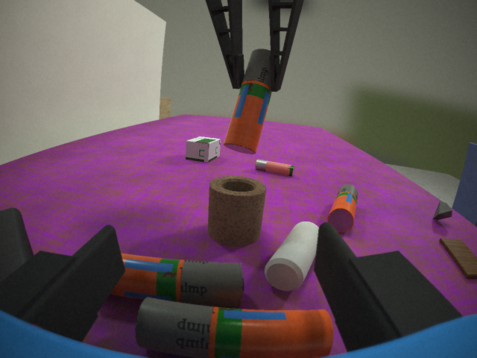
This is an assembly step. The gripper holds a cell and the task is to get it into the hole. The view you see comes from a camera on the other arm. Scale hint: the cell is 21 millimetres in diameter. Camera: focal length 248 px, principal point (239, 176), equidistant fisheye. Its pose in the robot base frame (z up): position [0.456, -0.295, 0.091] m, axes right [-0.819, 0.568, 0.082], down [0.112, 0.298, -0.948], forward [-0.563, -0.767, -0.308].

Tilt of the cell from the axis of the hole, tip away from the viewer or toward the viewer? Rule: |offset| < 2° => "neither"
Toward

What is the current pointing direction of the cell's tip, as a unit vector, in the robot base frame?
[0.38, 0.21, -0.90]

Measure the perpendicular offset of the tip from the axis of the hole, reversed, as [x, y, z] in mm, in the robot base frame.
[-1.5, -0.5, 0.0]

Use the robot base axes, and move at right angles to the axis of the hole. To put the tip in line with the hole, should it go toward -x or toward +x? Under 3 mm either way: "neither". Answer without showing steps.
neither

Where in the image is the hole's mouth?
(238, 184)

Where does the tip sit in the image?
(239, 149)

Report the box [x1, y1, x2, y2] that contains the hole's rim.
[221, 179, 254, 190]

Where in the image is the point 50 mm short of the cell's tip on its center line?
(259, 80)

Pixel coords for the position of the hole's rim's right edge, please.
(254, 186)

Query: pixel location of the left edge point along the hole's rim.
(221, 183)

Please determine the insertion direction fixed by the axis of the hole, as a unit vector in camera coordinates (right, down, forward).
[-0.08, 0.95, 0.31]

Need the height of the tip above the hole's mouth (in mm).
23.9 mm

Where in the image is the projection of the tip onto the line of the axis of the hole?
(241, 149)

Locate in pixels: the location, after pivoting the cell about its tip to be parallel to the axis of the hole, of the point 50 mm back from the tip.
(246, 68)

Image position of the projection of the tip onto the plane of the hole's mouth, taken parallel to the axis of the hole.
(236, 185)
